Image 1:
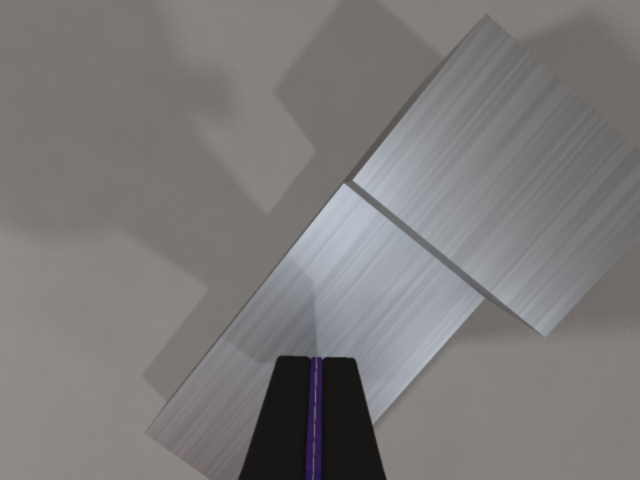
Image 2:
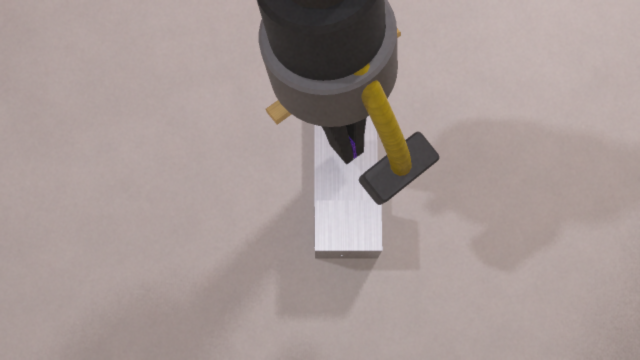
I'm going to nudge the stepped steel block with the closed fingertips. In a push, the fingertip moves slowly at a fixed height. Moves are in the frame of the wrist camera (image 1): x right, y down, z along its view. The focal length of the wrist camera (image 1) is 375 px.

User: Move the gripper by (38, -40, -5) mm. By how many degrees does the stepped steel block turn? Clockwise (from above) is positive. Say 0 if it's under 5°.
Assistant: 0

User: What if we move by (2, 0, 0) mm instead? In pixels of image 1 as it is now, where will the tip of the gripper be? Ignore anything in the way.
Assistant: (323, 398)

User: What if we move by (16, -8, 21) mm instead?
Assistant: (372, 341)

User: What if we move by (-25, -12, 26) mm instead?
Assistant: (234, 320)
